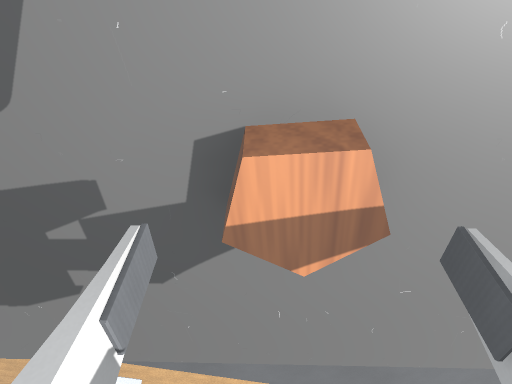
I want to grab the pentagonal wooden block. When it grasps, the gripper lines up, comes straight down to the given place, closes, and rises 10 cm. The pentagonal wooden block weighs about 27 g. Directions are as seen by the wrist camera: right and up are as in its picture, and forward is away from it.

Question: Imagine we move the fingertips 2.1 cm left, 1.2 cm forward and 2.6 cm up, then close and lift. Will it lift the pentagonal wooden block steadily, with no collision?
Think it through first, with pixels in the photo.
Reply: Open fingertips: [100, 156] and [359, 157]
Their height above the table: 0.8 cm
Way in: a finger hits the pentagonal wooden block at [364, 195].
Answer: No.

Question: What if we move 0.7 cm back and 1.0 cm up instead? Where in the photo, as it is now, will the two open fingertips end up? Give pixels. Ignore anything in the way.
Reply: [145, 206] and [462, 209]
